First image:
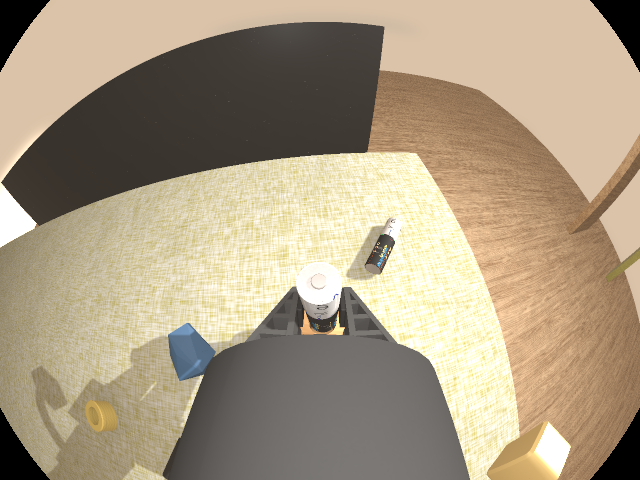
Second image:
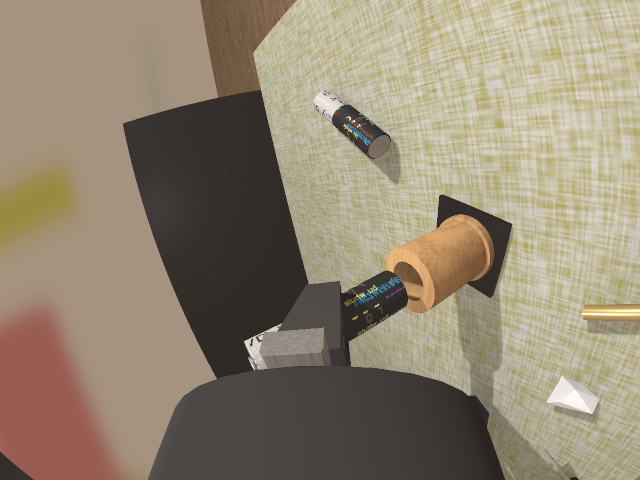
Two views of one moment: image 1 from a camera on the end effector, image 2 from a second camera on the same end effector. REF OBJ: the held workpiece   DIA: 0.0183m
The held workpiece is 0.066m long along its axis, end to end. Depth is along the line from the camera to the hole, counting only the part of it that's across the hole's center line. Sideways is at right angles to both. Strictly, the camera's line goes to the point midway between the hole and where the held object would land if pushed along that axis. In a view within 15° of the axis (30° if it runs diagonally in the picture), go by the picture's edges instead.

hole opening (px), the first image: (322, 321)
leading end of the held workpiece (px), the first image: (322, 319)
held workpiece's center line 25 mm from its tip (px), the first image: (321, 309)
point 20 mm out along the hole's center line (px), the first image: (322, 315)
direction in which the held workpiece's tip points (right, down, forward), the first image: [0.04, 0.55, 0.84]
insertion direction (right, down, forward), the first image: [0.00, 0.54, 0.84]
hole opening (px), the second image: (408, 281)
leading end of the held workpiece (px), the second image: (394, 289)
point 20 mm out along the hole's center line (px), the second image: (373, 301)
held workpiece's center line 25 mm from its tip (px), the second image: (346, 316)
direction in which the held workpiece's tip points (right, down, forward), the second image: [0.84, -0.36, 0.40]
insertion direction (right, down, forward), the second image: [0.85, -0.33, 0.42]
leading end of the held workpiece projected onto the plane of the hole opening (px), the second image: (408, 281)
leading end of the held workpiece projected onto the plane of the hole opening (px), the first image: (322, 321)
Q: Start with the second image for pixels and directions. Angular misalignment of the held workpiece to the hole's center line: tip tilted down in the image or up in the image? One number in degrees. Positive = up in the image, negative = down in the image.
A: 1.2
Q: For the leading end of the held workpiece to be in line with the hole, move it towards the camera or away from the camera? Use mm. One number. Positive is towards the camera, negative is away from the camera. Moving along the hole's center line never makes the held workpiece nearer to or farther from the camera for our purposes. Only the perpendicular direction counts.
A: -0.2
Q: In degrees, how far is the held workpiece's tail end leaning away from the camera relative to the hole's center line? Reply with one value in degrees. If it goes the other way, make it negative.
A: 1.4
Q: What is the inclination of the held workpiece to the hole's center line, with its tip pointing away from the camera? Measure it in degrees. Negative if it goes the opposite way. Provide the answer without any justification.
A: -1.4
